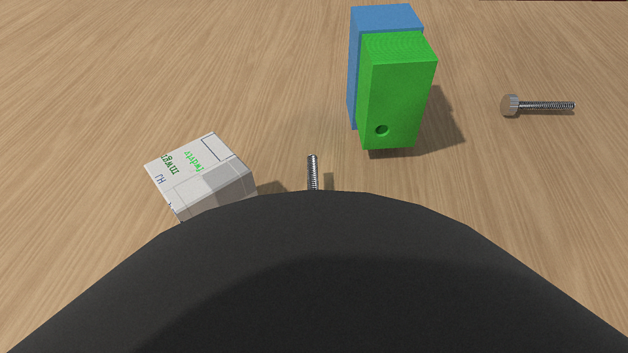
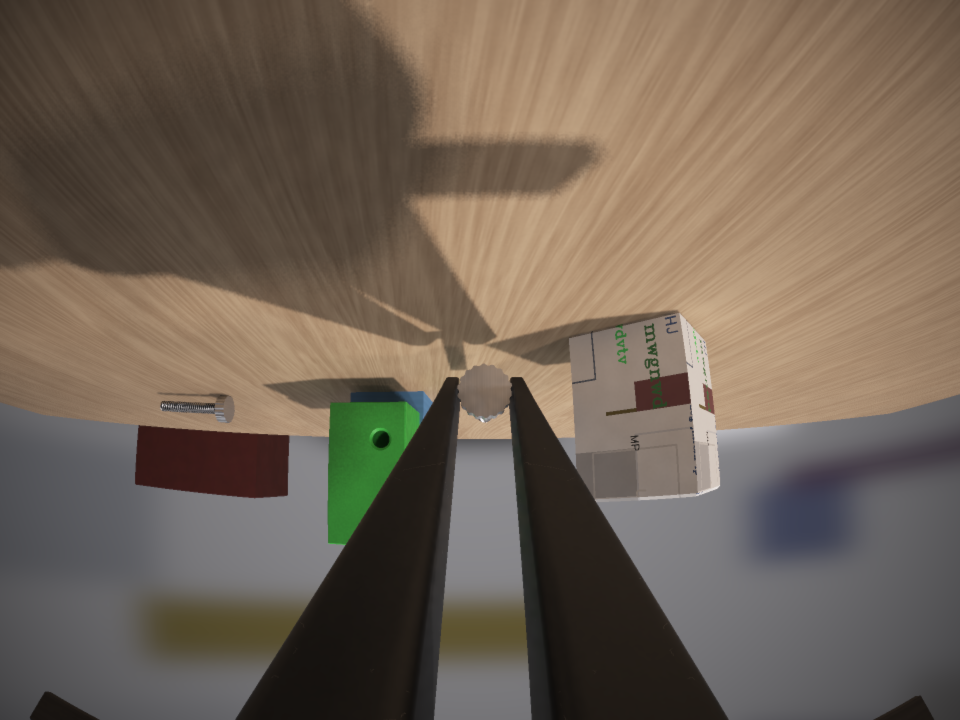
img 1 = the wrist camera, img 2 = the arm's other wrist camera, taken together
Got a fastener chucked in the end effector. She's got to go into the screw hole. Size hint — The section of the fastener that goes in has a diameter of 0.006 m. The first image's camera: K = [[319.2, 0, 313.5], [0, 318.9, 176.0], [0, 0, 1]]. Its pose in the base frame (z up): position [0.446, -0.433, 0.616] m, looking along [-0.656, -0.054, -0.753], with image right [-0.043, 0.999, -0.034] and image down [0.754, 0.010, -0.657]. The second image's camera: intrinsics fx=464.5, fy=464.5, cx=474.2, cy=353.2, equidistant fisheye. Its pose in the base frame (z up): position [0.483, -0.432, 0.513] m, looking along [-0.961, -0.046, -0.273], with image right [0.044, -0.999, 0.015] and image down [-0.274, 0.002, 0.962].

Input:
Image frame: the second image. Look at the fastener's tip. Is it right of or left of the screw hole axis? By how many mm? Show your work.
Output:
Tip at [484, 414], screw hole at [380, 439]
Gap along the axis ≈ 10.1 mm
Pushed straight in, it lands at [485, 418]
Its miss has a component of 105.4 px right
Scale that way ≈ 2.63 px/mm
Offset = 105.4 / 2.63 = 40.1 mm
So: right, 40.1 mm

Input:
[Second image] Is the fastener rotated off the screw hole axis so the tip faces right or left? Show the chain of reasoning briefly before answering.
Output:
Tip at [484, 414]
30 mm back along its center line: [484, 399]
If it were straight, that would be at [480, 399]
The difference has a component of 3.8 px right
At about 3.45 px/mm, that's 3.8 / 3.45 = 1.1 mm
Its back end leans asin(1.1 / 30) = 2° that way, so its tip points left
So: left

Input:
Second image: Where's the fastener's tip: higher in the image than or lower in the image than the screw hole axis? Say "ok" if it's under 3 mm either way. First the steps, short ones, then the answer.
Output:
Tip at [484, 414], screw hole at [380, 439]
Gap along the axis ≈ 10.1 mm
Pushed straight in, it lands at [485, 418]
Its miss has a component of 21.1 px up in the image
Scale that way ≈ 2.63 px/mm
Offset = 21.1 / 2.63 = 8.0 mm
So: higher

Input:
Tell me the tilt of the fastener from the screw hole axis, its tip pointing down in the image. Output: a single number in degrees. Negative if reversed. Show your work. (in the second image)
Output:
Tip at [484, 414]
30 mm back along its center line: [484, 399]
If it were straight, that would be at [480, 399]
The difference has a component of 0.2 px down in the image
At about 3.39 px/mm, that's 0.2 / 3.39 = 0.1 mm
Its back end leans asin(0.1 / 30) = 0° that way
So: 0
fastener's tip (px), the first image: [312, 157]
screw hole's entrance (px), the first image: [382, 130]
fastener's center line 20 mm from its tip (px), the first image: [312, 185]
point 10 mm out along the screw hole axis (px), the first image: [385, 142]
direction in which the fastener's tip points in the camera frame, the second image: [0.02, 0.27, 0.96]
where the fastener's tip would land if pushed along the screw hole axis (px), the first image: [311, 145]

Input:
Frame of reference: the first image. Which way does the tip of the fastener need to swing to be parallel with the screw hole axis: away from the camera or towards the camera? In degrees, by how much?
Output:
towards, 1 degree

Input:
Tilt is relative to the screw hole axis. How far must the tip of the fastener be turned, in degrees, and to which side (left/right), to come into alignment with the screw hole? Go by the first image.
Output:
2 degrees, left

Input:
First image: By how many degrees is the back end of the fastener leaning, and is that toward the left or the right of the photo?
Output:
2°, toward the left.
